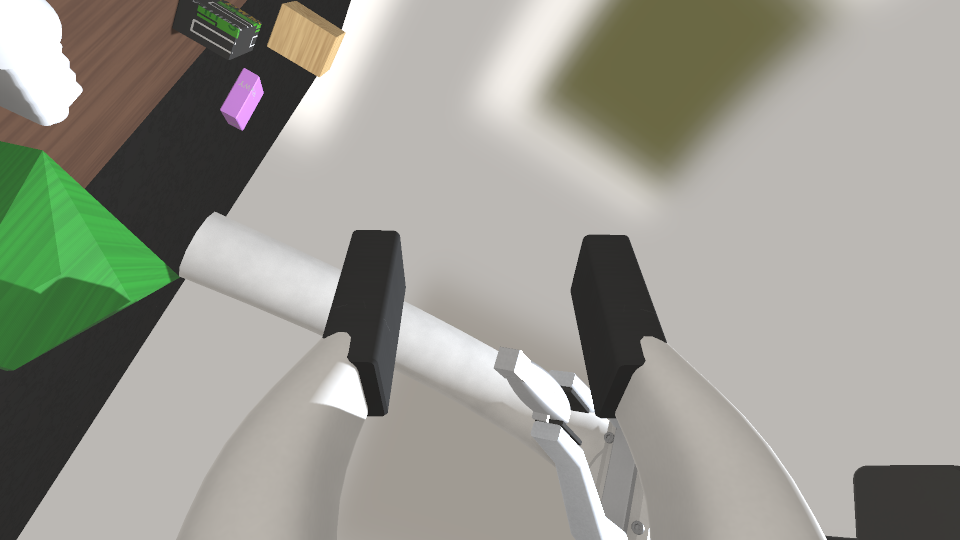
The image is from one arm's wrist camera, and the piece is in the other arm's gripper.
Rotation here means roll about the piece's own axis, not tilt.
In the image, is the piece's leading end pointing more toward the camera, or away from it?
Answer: Toward
